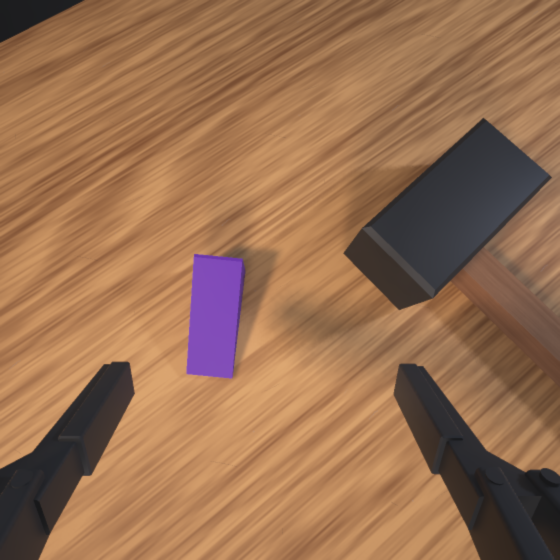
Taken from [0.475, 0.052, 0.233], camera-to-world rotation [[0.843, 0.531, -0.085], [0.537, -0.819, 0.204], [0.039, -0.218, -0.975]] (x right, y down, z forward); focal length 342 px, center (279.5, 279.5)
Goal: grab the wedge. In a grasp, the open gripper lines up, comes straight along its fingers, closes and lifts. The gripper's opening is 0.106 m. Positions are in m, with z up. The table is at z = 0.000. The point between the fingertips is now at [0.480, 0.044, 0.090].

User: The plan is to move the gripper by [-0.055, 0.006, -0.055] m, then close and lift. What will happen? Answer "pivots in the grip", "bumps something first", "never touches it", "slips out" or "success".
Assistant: never touches it

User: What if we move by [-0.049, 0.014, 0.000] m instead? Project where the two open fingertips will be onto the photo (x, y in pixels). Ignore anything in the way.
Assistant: [58, 284] and [310, 287]

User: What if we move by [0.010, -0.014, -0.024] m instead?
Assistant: [151, 414] and [381, 414]

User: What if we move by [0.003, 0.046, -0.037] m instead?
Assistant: [218, 299] and [415, 302]

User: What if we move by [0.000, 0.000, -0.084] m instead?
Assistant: [183, 369] and [347, 370]

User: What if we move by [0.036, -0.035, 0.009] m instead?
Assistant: [144, 526] and [446, 522]

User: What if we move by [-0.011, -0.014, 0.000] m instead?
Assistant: [88, 392] and [355, 393]

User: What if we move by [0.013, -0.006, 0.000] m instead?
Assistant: [149, 410] and [417, 410]

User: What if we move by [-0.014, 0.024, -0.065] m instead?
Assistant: [179, 323] and [354, 325]
